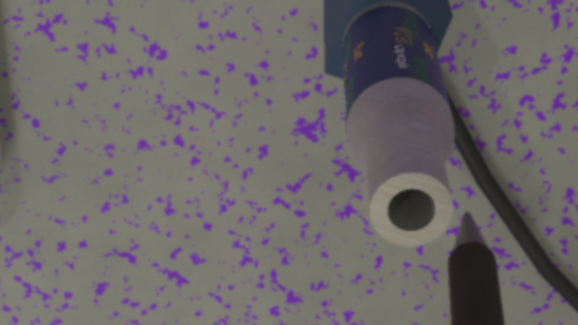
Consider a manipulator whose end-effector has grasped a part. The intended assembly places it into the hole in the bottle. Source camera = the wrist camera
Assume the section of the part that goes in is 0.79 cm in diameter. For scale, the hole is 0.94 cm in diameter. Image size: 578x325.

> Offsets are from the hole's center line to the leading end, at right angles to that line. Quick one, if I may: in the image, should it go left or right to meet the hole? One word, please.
left
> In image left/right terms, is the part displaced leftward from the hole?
No
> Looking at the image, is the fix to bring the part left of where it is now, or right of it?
The fix is to bring it left.
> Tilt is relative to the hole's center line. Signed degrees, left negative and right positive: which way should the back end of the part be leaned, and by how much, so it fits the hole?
+3°
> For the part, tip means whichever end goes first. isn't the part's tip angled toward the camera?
no
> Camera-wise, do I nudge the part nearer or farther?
nearer
